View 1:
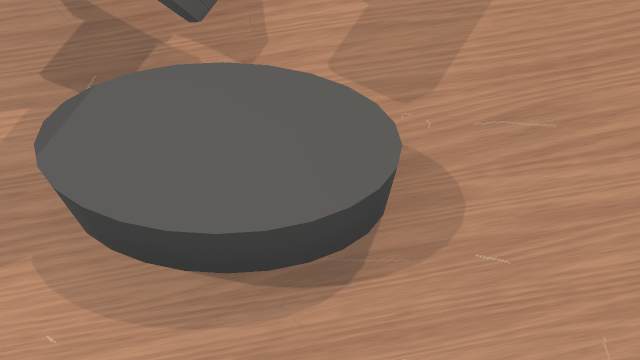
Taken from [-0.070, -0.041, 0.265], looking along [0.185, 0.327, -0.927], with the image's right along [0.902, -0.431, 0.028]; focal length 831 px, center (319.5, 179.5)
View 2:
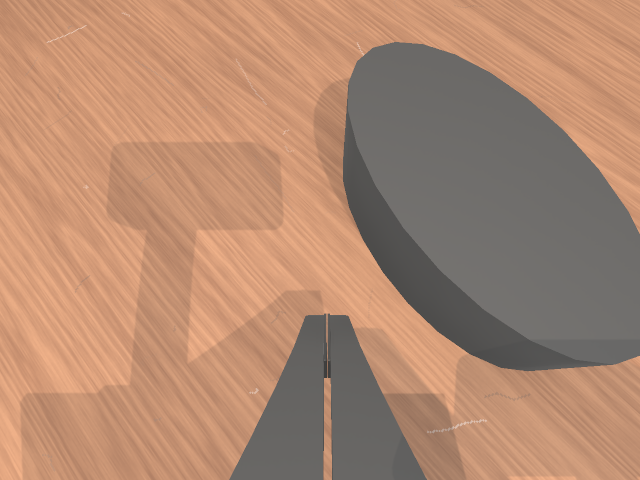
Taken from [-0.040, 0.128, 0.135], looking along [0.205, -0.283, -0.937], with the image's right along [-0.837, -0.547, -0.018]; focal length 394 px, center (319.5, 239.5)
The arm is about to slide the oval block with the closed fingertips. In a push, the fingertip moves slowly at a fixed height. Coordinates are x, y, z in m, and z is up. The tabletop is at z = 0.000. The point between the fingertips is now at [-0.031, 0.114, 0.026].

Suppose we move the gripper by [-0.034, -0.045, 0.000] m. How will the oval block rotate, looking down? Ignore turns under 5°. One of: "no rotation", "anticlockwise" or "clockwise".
anticlockwise

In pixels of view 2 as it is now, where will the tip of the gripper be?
[509, 255]

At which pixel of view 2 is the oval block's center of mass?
[462, 209]

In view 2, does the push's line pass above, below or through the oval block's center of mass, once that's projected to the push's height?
Below it

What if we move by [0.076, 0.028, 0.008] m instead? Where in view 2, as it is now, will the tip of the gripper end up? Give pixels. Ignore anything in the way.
[41, 250]

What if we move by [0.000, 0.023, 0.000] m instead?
[279, 396]
